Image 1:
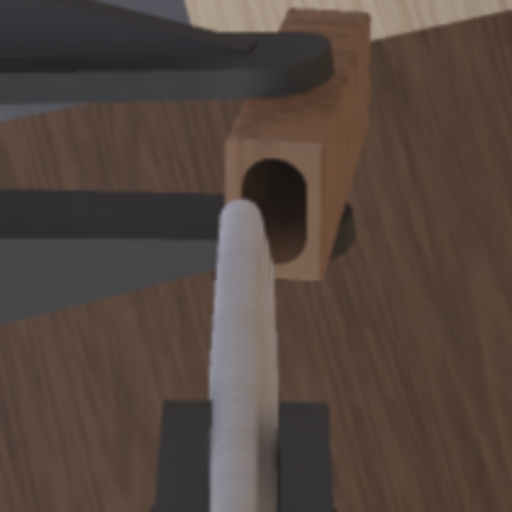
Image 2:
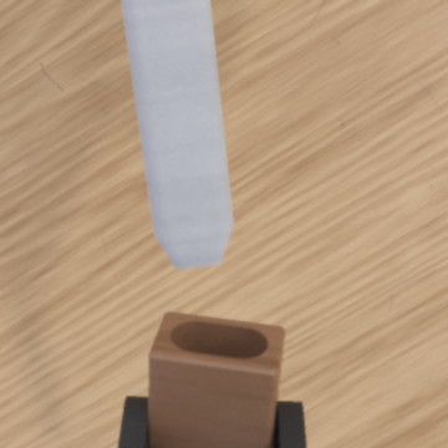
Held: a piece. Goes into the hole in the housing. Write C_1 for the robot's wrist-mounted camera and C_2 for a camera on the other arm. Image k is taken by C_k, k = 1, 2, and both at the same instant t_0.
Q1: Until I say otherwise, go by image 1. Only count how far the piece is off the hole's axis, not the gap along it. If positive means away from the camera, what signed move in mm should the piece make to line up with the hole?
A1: +2.3 mm
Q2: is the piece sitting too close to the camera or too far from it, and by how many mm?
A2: too close to the camera, 2.3 mm
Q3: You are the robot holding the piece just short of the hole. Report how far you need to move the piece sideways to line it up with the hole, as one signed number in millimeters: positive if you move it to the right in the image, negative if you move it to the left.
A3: +1.6 mm
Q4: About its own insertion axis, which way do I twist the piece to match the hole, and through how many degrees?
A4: Clockwise, through 14.1 degrees.
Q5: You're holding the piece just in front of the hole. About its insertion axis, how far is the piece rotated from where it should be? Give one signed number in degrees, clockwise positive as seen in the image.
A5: -14.1°
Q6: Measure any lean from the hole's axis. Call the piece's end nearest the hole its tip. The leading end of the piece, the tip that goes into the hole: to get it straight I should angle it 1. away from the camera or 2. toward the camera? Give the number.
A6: 2
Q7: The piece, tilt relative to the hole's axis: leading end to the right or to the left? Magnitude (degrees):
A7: left, 5.7°
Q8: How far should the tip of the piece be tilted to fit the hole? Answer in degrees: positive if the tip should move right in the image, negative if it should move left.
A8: +5.7°
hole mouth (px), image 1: (274, 212)
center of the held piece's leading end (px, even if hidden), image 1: (247, 233)
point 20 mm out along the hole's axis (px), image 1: (237, 311)
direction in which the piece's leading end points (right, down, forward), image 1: [0.01, -0.28, 0.96]
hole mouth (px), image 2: (218, 339)
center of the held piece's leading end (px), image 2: (198, 264)
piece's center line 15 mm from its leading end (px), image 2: (181, 126)
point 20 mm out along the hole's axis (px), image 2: (228, 181)
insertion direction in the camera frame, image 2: [-0.04, 0.82, 0.57]
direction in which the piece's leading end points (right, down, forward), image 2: [0.12, 0.91, 0.39]
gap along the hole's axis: 10.2 mm
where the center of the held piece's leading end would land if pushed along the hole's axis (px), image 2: (194, 340)
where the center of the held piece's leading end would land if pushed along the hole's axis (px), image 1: (266, 186)
